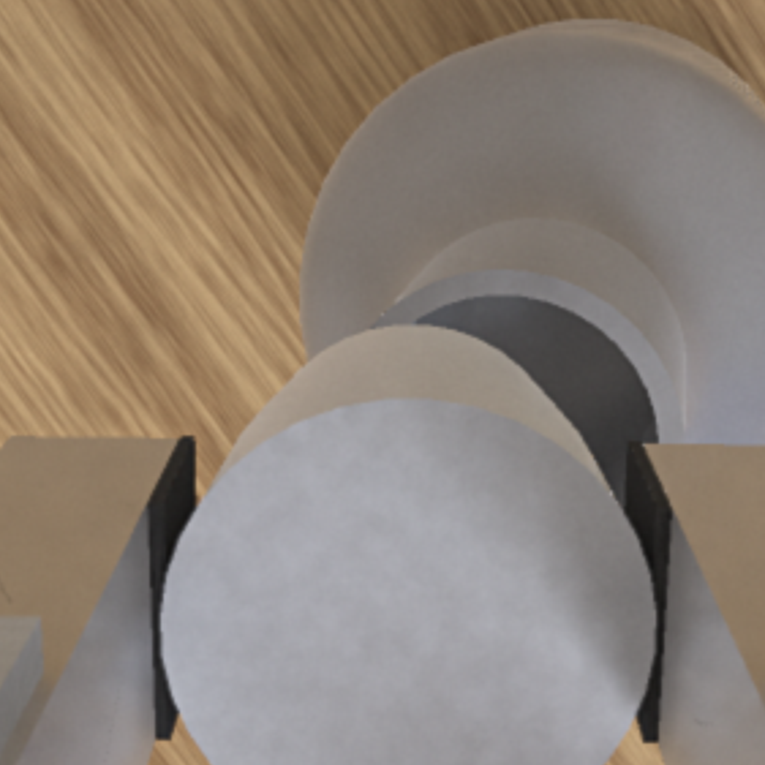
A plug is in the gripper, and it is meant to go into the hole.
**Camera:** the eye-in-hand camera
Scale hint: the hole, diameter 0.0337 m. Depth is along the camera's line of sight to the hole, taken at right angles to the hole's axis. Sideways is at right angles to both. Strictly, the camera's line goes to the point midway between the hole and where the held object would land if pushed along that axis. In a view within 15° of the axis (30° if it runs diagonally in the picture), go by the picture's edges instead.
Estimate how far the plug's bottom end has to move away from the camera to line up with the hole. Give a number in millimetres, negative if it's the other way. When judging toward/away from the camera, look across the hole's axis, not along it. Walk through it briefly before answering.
Leading end at (411, 473), hole at (504, 444)
Gap along the axis ≈ 25.3 mm
Pushed straight in, it lands at (453, 398)
Its miss has a component of 19.1 px closer to the camera
Scale that way ≈ 8.62 px/mm
Offset = 19.1 / 8.62 = 2.2 mm
Final answer: 2.2
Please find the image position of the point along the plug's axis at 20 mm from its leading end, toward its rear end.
(410, 558)
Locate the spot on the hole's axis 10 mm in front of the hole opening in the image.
(492, 473)
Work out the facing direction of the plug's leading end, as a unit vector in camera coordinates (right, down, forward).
[-0.02, -0.25, 0.97]
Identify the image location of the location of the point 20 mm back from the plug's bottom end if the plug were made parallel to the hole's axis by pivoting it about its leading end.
(366, 554)
